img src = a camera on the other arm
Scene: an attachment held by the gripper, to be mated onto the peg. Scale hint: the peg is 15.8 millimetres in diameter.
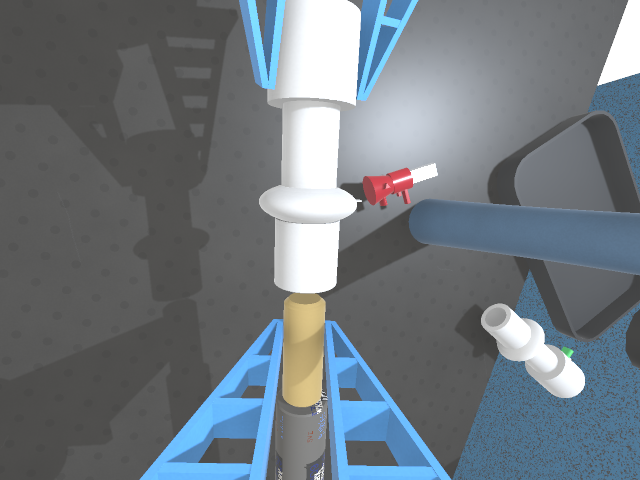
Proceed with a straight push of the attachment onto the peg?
Yes. It's lined up and straight, so guide it straight on.
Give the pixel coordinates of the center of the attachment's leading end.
(305,282)
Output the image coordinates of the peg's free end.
(304,297)
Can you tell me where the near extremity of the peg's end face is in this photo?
(304,304)
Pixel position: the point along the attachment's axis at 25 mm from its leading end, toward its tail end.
(307,215)
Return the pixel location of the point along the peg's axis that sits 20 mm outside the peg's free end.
(306,246)
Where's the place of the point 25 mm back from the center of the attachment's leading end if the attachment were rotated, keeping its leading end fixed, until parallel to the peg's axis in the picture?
(307,215)
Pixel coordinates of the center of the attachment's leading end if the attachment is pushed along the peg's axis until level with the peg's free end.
(304,297)
